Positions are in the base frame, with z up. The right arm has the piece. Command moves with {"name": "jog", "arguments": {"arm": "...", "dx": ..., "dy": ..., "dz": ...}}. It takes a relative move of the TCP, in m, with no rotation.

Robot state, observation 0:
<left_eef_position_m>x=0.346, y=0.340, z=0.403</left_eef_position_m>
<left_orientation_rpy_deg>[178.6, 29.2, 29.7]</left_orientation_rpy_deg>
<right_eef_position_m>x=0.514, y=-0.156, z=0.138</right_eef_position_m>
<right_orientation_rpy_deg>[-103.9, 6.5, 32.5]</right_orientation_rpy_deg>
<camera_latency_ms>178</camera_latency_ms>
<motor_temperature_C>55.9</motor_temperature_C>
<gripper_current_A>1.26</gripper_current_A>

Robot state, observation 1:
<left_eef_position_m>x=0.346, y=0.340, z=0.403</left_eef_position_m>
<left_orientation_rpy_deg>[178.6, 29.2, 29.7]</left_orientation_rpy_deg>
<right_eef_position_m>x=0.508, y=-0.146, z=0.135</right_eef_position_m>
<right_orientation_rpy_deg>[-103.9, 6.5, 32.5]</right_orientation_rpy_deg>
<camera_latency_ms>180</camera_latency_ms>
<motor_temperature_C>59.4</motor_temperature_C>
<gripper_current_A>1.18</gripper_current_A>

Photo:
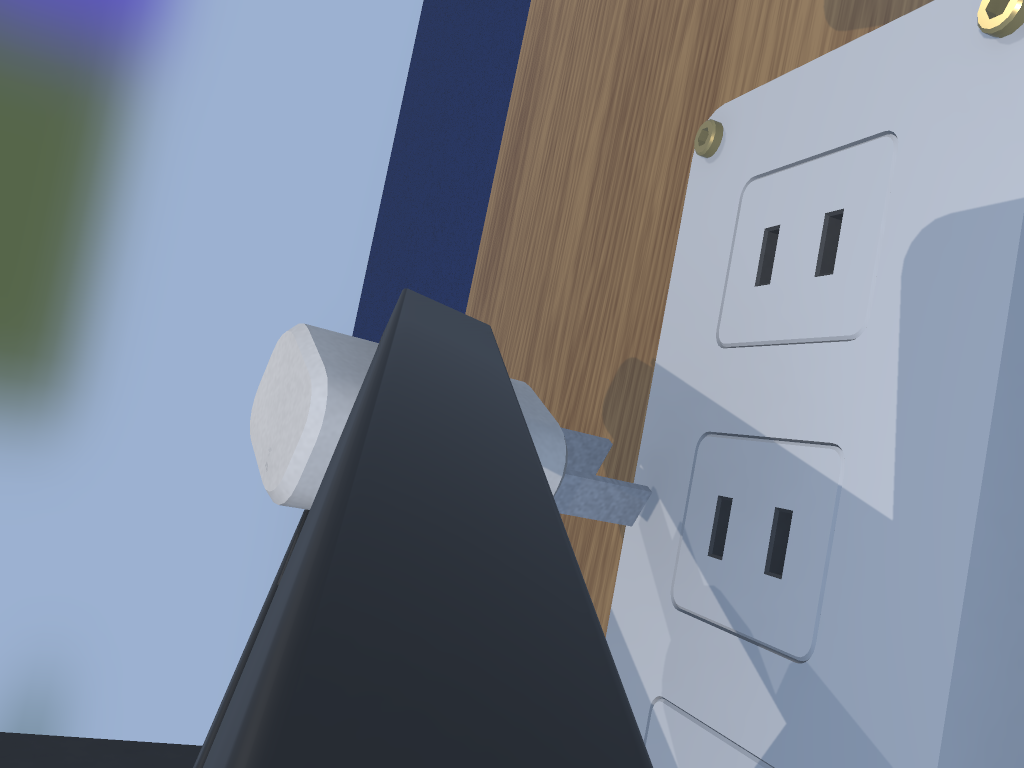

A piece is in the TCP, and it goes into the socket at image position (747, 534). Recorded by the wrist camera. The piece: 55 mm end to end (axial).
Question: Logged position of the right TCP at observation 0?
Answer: x=0.514, y=-0.156, z=0.138
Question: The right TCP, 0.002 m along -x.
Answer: {"name": "jog", "arguments": {"arm": "right", "dx": -0.002, "dy": 0.000, "dz": 0.000}}
